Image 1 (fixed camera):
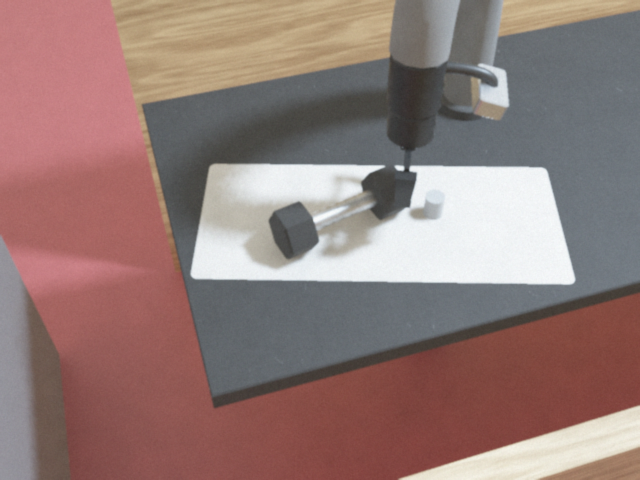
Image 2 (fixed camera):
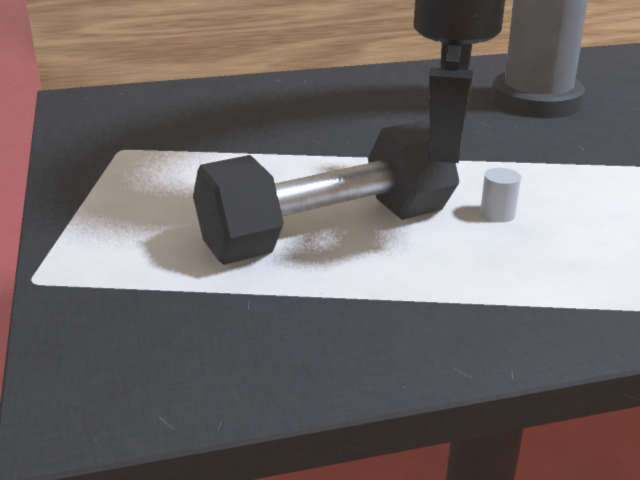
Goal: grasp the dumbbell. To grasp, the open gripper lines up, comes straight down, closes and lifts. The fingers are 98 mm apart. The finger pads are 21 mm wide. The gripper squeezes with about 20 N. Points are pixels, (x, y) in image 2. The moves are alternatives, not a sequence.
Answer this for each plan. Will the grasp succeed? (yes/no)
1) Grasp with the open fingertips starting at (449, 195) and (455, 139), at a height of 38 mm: no
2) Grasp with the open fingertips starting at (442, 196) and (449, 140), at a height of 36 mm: no
